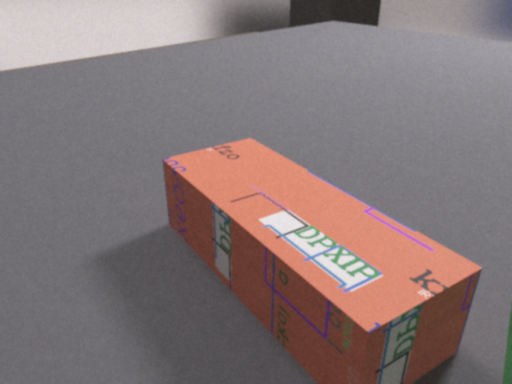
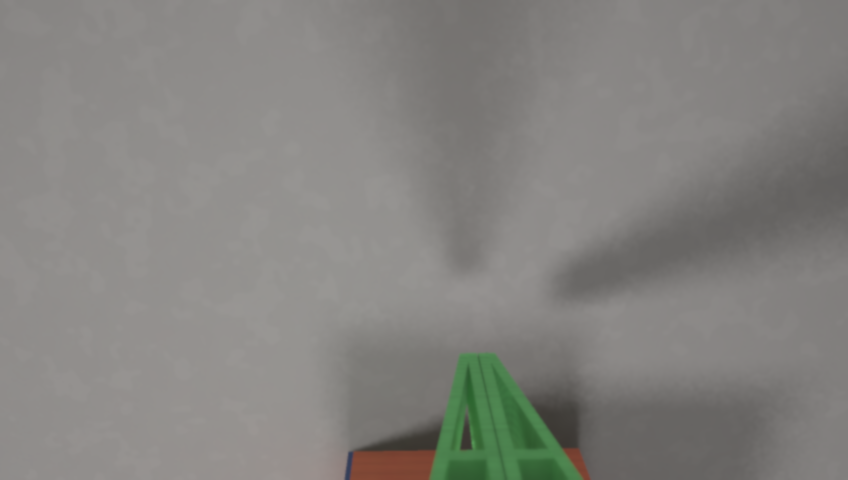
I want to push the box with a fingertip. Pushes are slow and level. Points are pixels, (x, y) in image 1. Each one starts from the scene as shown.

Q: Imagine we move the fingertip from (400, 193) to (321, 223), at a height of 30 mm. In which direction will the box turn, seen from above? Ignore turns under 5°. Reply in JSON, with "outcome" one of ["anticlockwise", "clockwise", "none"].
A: {"outcome": "clockwise"}

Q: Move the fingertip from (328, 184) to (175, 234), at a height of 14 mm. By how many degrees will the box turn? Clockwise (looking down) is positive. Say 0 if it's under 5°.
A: -45

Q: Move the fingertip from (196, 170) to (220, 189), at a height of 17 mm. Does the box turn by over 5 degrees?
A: No

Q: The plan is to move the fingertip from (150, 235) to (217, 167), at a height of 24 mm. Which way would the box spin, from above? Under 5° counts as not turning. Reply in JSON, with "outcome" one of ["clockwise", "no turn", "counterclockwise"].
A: {"outcome": "clockwise"}

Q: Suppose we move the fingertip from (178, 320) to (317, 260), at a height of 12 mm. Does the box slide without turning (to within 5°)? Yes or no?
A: No
